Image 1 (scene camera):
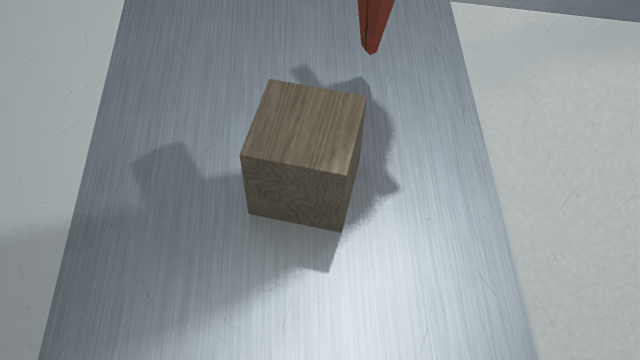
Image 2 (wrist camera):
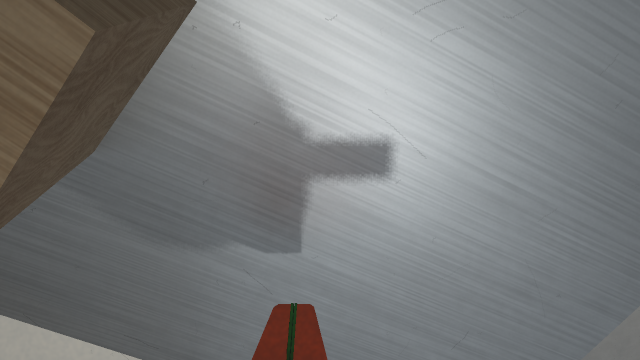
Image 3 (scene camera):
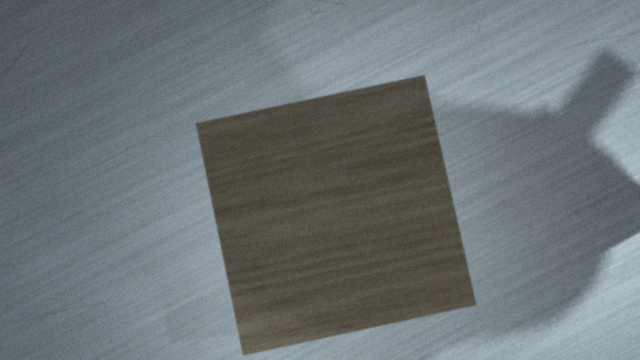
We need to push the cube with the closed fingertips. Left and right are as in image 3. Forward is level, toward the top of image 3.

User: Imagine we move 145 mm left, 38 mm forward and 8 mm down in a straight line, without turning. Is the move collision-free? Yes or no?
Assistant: No
